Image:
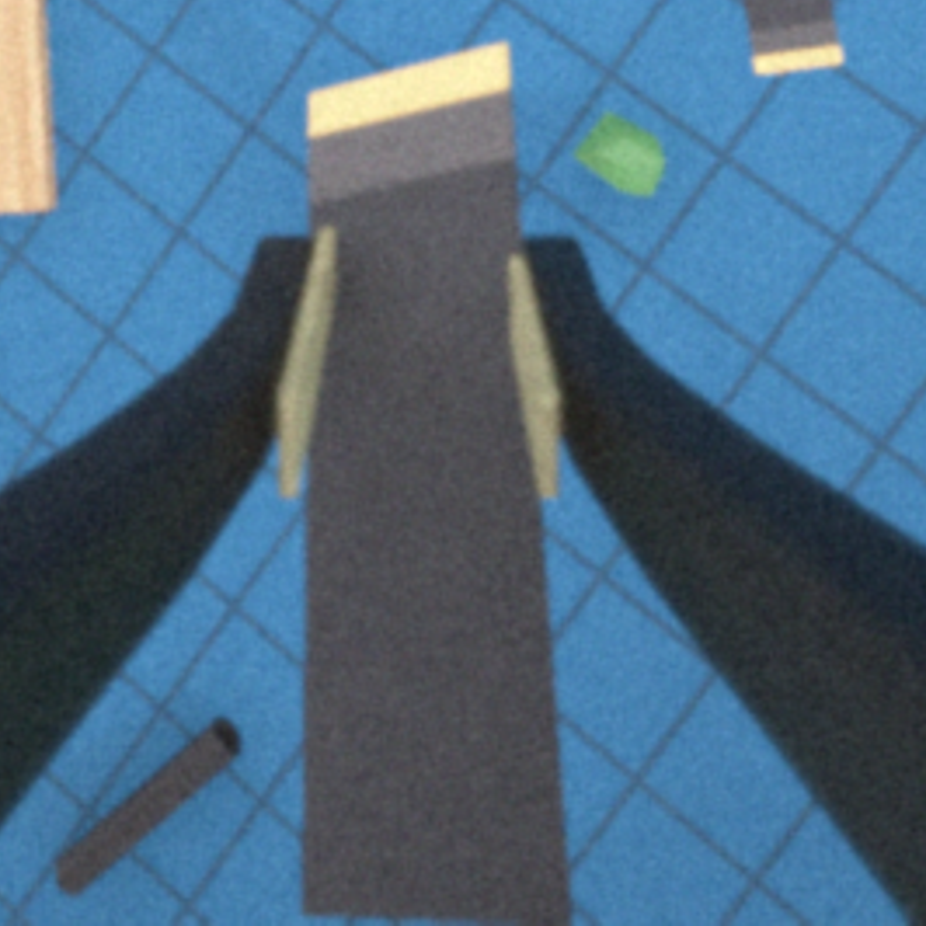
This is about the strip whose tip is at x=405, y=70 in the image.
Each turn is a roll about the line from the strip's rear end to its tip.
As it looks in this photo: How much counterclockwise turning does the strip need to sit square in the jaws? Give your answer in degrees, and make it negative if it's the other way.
-30
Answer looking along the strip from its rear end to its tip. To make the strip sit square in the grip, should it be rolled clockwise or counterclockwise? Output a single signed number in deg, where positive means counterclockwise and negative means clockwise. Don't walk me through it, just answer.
-30
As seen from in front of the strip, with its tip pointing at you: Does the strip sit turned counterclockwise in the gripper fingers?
no
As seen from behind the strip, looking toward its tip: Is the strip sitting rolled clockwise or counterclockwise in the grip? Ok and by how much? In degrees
30° counterclockwise
